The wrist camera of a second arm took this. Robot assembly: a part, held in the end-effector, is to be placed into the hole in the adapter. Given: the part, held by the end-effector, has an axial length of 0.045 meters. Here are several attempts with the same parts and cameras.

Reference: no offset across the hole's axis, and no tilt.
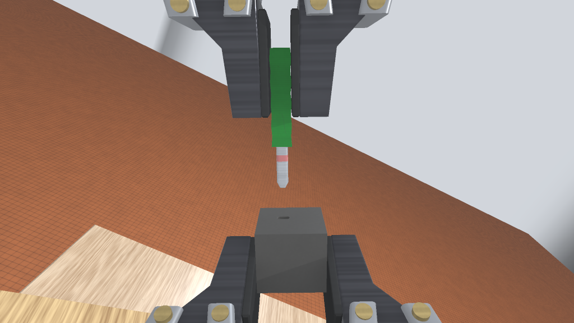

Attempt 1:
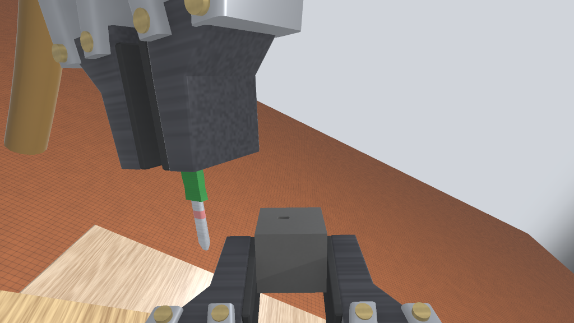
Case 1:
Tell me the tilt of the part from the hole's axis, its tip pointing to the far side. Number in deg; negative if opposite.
-4

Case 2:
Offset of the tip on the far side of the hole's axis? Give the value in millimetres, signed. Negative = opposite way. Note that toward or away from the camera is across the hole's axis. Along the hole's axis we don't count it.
-22.1
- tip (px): (205, 249)
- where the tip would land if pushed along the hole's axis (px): (206, 255)
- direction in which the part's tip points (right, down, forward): [0.11, 0.97, 0.20]

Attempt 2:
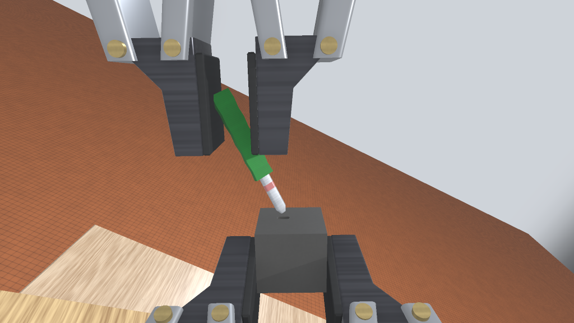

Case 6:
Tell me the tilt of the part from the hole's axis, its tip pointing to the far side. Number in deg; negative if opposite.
-3

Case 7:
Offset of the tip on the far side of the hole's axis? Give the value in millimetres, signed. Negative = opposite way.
-1.2
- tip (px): (283, 212)
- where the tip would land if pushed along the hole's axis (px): (283, 219)
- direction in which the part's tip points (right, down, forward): [0.45, 0.87, 0.19]

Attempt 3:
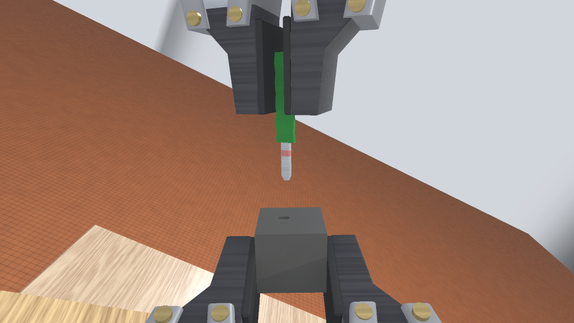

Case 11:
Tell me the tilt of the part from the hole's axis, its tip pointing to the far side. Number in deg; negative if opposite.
0

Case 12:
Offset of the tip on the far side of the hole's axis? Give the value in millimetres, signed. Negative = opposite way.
9.7
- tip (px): (286, 180)
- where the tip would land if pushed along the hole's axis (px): (286, 207)
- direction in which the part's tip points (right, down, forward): [0.01, 0.97, 0.25]

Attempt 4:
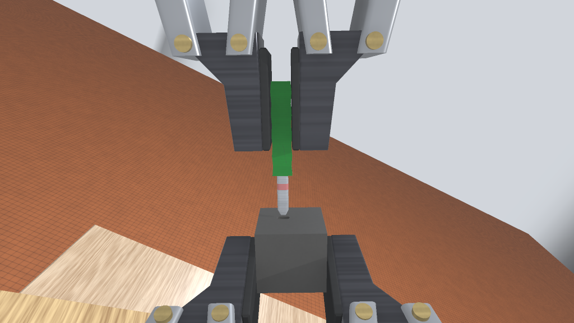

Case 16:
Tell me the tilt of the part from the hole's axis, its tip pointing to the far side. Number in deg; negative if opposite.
0

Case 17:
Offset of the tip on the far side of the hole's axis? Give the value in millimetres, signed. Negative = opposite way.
0.0
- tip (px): (283, 214)
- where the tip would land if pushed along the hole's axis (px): (283, 217)
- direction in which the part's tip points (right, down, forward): [0.01, 0.97, 0.25]

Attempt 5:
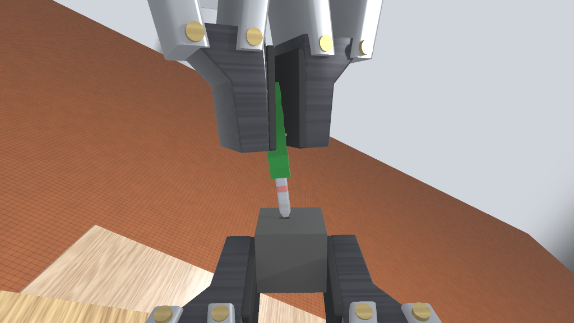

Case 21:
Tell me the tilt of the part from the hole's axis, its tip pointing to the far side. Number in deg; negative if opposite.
0

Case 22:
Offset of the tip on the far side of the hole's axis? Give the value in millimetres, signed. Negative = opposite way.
-1.1
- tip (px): (285, 216)
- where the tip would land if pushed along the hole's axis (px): (285, 218)
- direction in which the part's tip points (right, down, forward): [0.12, 0.96, 0.26]

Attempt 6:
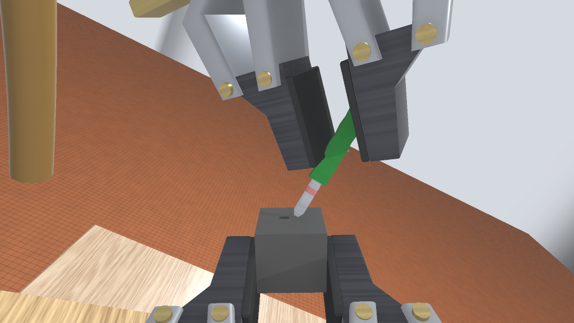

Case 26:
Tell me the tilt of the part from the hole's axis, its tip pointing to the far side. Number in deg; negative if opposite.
-5

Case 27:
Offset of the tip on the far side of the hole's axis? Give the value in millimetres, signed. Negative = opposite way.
0.1
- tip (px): (296, 215)
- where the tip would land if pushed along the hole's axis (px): (296, 217)
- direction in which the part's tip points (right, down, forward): [-0.50, 0.85, 0.14]

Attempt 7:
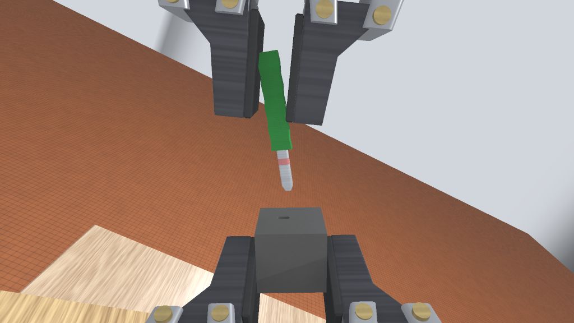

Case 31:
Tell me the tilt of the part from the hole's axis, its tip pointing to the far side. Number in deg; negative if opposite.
0

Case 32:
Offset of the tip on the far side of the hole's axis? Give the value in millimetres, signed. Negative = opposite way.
-1.1
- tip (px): (288, 190)
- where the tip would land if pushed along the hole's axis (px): (288, 218)
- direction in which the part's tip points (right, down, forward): [0.14, 0.96, 0.25]
